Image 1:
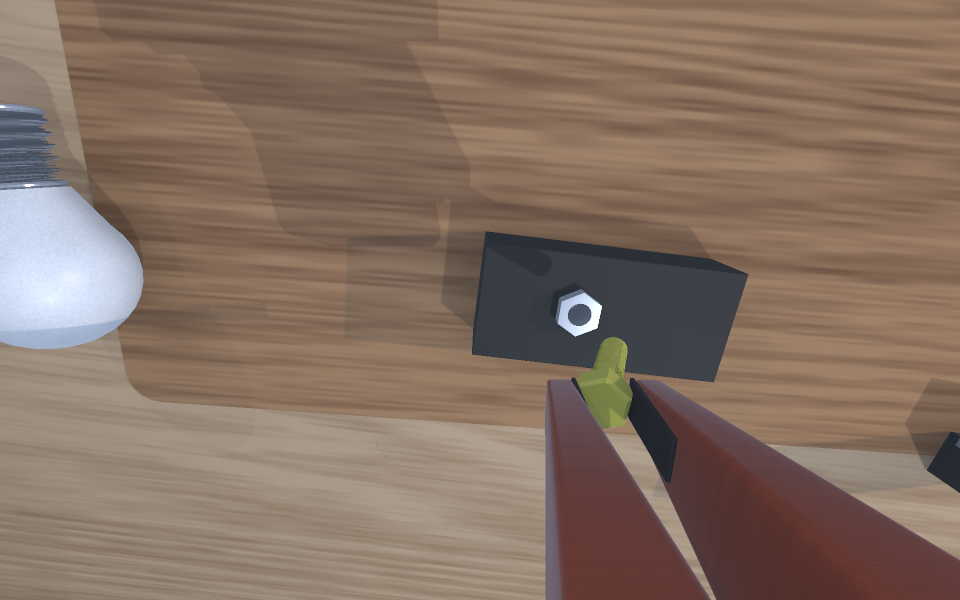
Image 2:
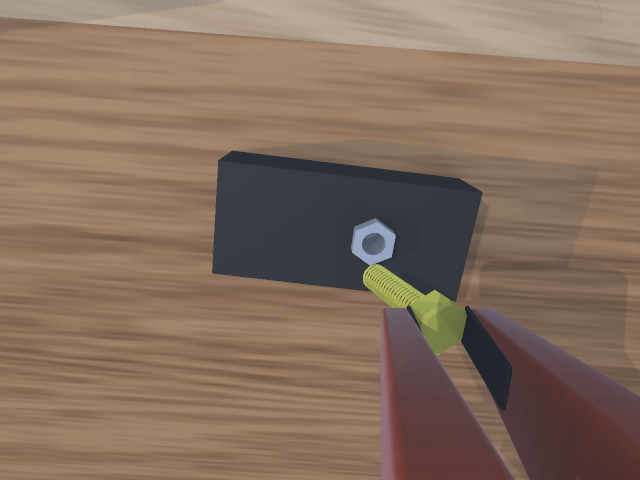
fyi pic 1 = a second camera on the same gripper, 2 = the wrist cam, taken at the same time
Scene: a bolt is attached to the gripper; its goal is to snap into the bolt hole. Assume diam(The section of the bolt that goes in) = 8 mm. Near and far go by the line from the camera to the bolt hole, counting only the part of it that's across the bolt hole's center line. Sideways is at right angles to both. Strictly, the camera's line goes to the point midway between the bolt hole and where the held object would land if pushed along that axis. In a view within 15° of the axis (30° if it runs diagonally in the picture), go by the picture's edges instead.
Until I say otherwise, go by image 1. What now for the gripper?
Swing the bolt's tail end 21.5° to the right, pivoting on its tip. Move the bolt 3.7 mm to the left. Then push it straight in.
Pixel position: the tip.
(613, 348)
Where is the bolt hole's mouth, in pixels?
(579, 315)
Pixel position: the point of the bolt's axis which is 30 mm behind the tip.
(601, 398)
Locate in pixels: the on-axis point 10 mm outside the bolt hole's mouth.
(586, 324)
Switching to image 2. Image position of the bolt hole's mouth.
(373, 244)
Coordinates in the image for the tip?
(374, 276)
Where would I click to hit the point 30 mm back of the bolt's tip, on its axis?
(435, 322)
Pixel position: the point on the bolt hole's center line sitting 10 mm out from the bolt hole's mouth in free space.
(377, 253)
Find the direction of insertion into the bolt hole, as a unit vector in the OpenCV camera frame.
[0.01, -0.30, 0.95]
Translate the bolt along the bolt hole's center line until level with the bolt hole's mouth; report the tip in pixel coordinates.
(363, 243)
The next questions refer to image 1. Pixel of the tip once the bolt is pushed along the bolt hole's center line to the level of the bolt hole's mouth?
(589, 315)
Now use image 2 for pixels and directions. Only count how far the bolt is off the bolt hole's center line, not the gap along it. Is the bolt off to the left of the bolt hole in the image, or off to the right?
It's off to the left.
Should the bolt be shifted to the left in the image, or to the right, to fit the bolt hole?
It should be shifted to the right.
